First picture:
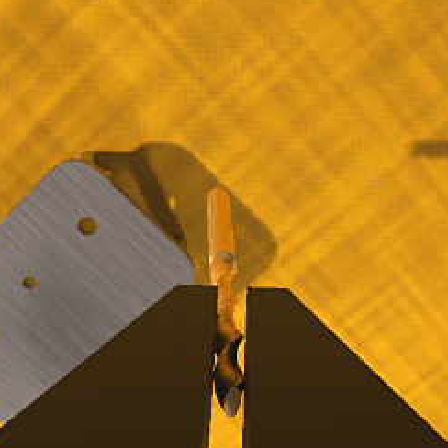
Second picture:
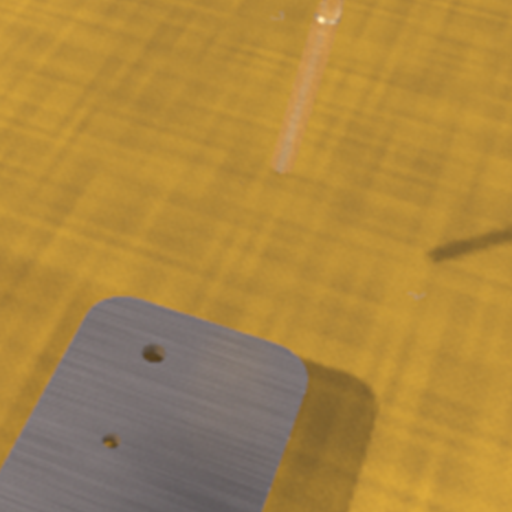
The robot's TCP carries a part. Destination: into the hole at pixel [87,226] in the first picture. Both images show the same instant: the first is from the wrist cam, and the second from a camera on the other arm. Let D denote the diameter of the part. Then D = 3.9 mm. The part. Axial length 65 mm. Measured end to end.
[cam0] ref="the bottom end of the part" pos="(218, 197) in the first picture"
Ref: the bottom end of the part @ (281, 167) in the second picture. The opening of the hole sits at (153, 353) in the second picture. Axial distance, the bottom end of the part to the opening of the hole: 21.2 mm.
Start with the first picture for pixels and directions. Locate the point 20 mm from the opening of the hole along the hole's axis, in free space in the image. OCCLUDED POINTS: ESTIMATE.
(68, 264)
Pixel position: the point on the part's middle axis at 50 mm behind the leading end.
(227, 332)
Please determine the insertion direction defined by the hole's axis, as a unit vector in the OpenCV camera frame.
[0.07, -0.33, 0.94]
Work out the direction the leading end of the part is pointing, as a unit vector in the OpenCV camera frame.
[0.01, -0.34, 0.94]
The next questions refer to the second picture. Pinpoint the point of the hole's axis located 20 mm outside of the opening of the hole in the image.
(165, 273)
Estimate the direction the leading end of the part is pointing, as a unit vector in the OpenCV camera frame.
[-0.06, 0.63, 0.77]
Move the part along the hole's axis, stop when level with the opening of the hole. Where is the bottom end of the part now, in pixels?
(260, 254)
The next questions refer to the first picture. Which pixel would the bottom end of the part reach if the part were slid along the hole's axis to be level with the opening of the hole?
(221, 163)
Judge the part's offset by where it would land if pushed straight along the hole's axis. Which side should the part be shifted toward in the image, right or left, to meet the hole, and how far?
Left, 22.6 mm
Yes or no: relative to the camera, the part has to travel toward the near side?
No
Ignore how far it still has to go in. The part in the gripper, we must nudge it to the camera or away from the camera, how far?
Away from the camera, 22.8 mm.
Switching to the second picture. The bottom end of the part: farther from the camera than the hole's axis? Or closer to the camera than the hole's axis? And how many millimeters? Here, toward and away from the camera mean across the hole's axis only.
Farther, 28.3 mm
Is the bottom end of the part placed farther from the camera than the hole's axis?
Yes
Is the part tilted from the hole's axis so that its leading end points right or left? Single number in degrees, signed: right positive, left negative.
-3
